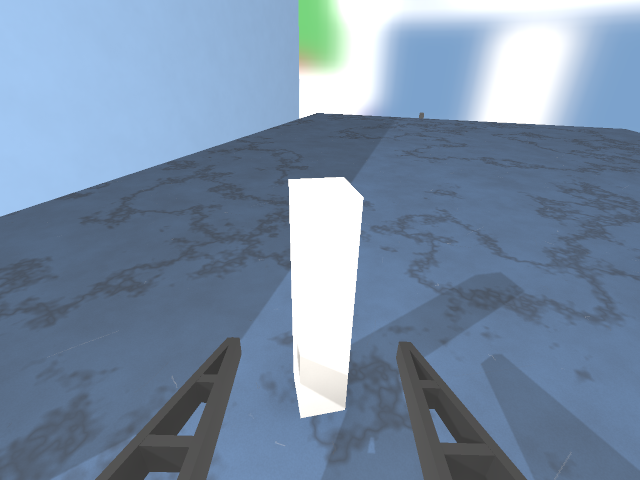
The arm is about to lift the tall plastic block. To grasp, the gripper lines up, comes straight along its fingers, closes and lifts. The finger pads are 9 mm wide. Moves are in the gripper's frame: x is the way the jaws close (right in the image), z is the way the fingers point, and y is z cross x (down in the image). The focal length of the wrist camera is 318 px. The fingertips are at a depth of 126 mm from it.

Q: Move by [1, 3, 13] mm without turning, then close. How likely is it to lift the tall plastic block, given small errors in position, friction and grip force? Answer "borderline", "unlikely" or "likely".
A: borderline
